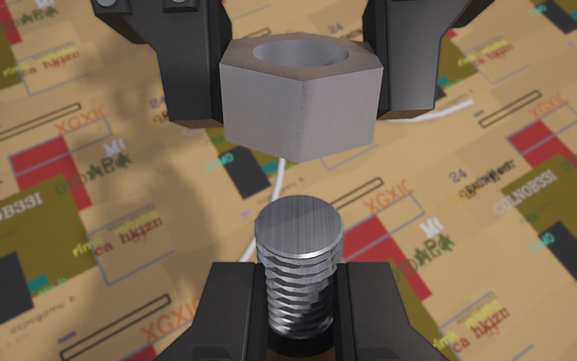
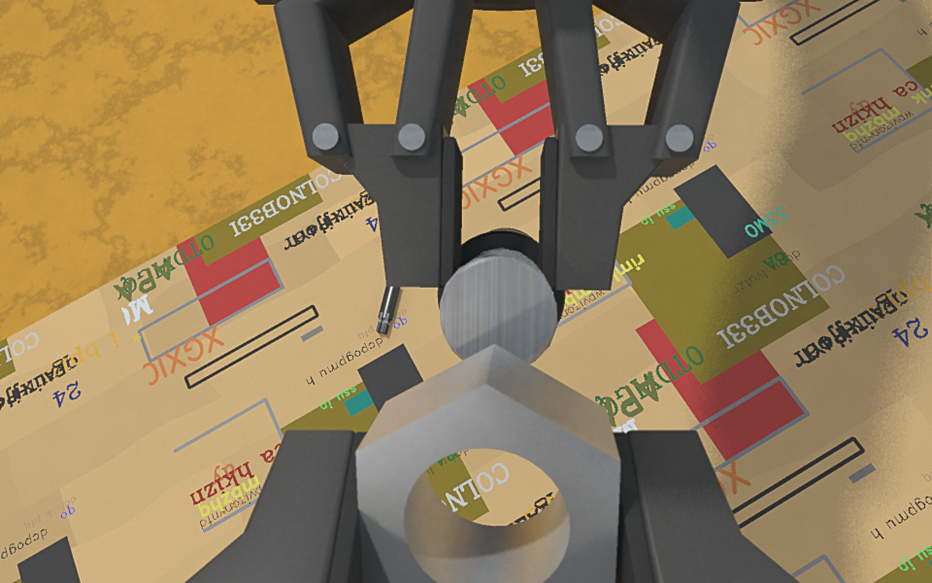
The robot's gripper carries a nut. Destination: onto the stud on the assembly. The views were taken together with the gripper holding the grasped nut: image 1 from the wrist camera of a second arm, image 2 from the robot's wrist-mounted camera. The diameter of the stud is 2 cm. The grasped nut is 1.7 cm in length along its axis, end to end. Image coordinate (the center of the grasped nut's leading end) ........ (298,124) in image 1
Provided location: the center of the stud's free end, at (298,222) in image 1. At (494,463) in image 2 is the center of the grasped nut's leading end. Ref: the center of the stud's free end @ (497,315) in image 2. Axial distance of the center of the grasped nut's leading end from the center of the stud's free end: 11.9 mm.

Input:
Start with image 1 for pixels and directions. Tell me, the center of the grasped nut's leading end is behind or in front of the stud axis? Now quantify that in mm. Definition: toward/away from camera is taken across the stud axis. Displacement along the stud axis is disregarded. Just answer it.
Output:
behind, 20.5 mm
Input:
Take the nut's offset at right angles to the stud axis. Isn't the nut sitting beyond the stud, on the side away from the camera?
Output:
Yes
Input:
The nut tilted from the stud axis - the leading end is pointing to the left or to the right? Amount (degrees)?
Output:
left, 2°
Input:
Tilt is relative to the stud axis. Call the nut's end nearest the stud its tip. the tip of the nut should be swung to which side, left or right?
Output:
right
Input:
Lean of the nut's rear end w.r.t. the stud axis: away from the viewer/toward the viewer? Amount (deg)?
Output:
away, 6°
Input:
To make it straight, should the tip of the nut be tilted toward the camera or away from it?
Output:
The tip should be tilted 6° away from the camera.
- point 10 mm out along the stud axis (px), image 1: (298,186)
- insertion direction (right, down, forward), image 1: [0.01, 0.78, 0.63]
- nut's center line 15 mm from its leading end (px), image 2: (486,517)
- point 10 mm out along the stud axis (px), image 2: (496,324)
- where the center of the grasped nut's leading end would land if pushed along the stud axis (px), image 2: (496,437)
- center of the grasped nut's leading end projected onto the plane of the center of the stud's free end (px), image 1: (298,165)
